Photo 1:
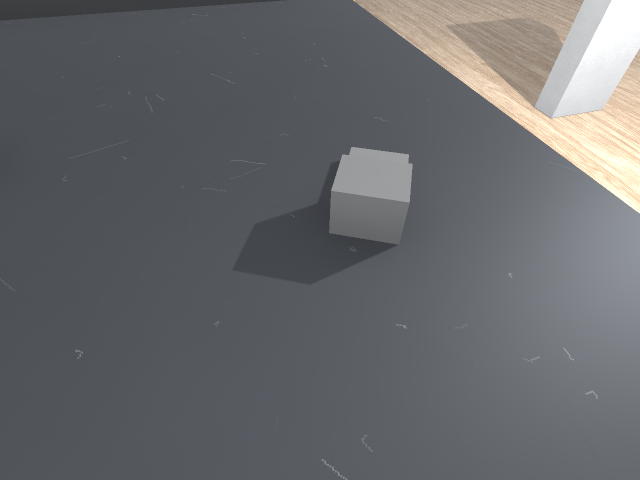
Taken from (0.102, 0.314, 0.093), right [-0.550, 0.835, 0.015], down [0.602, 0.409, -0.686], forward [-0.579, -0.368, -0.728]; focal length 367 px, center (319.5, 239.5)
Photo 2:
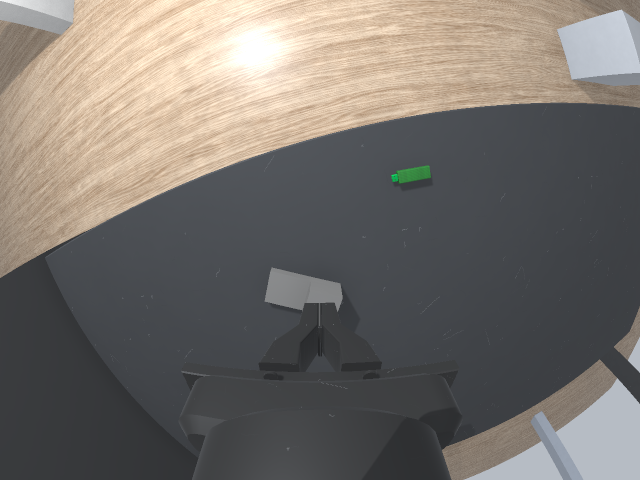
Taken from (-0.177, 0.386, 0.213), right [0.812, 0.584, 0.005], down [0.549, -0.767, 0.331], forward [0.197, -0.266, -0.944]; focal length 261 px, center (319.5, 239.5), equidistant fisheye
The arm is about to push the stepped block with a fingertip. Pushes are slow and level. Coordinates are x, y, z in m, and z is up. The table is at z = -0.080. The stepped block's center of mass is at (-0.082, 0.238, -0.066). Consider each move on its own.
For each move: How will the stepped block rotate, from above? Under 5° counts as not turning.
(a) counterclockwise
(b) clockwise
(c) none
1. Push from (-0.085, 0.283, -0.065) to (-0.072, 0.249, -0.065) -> b
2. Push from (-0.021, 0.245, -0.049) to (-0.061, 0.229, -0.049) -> b
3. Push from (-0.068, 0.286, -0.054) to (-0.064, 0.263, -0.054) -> b
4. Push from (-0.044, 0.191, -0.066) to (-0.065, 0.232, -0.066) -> a
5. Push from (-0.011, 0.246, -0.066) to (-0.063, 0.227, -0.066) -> b
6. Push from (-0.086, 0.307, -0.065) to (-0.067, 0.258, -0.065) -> b
